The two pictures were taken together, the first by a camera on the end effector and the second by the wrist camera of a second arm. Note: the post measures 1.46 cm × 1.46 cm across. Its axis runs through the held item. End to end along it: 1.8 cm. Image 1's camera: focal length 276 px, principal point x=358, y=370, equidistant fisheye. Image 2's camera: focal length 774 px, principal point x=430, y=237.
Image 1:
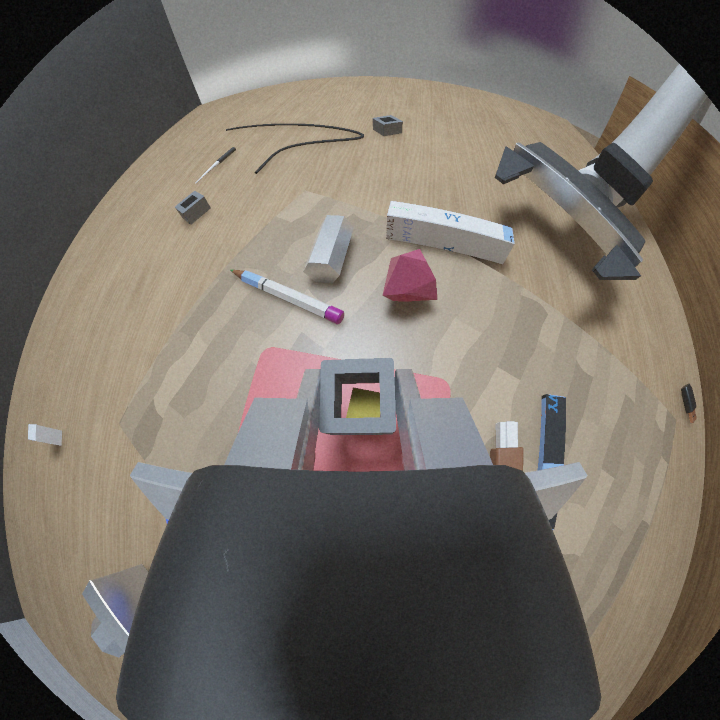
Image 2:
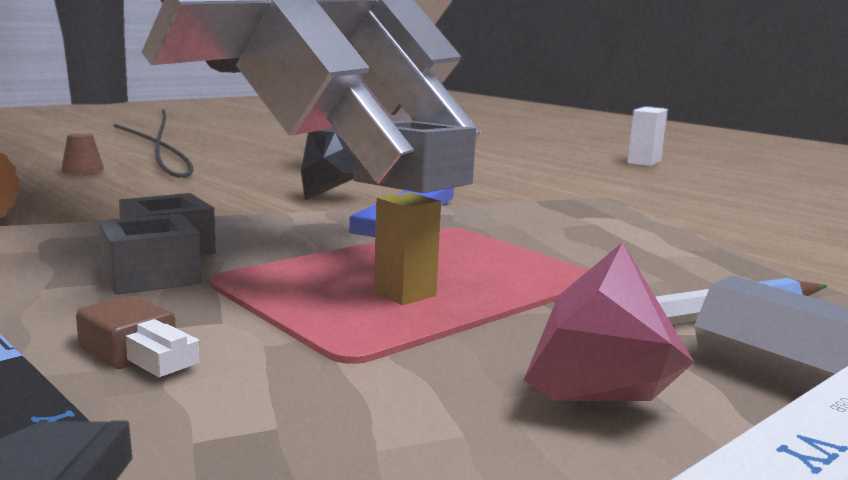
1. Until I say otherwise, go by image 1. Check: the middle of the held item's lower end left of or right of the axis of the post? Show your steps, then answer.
Lower end at x=361, y=402, post at x=365, y=405
Gap along the axis ≈ 5.2 mm
Pushed straight on, it lands at x=361, y=404
Its miss has a component of 3.7 px left
Scale that way ≈ 2.23 px/mm
Offset = 3.7 / 2.23 = 1.7 mm
=> left

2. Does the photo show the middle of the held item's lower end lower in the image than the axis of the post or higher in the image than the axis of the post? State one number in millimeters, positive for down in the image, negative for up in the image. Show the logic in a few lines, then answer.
Lower end at x=361, y=402, post at x=365, y=405
Gap along the axis ≈ 5.2 mm
Pushed straight on, it lands at x=361, y=404
Its miss has a component of 1.0 px up in the image
Scale that way ≈ 2.19 px/mm
Offset = 1.0 / 2.19 = 0.5 mm
=> -0.5

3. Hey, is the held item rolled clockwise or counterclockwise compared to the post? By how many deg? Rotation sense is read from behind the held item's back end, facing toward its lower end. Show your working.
Across its lower end, its midline runs from x=329, y=403 to x=393, y=401
Matched to the post, that would run from x=330, y=396 to x=393, y=408
So it's rolled about 12° counterclockwise
=> counterclockwise, 12 degrees

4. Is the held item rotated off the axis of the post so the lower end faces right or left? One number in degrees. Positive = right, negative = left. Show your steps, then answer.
Lower end at x=361, y=402
10 mm back along its center line: x=358, y=398
If it were straight, that would be at x=360, y=398
The difference has a component of 1.1 px left
At about 2.53 px/mm, that's 1.1 / 2.53 = 0.4 mm
Its back end leans asin(0.4 / 10) = 2° that way, so its lower end points right
=> 2

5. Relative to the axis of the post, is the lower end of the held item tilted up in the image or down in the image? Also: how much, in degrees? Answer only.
up, 1 degree
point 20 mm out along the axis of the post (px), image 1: x=363, y=396
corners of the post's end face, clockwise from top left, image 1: x=352, y=387, x=384, y=393, x=378, y=424, x=345, y=418
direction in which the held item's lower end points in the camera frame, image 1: [0.10, 0.27, 0.96]
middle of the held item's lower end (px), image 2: x=413, y=182
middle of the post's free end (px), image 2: x=408, y=199
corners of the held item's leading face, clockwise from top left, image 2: x=351, y=180, x=405, y=172, x=474, y=184, x=423, y=193
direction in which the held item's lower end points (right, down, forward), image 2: [-0.05, 0.97, 0.23]
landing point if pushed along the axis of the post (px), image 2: x=413, y=198

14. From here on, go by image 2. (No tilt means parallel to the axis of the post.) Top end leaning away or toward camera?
away

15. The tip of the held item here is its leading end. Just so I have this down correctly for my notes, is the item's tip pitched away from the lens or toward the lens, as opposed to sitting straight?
Toward

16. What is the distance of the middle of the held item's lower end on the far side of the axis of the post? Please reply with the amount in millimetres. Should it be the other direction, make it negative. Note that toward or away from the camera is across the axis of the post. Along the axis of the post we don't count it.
1.0

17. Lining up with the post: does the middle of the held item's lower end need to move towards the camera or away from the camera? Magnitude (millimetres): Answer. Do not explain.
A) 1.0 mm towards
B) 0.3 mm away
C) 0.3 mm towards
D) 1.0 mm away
A
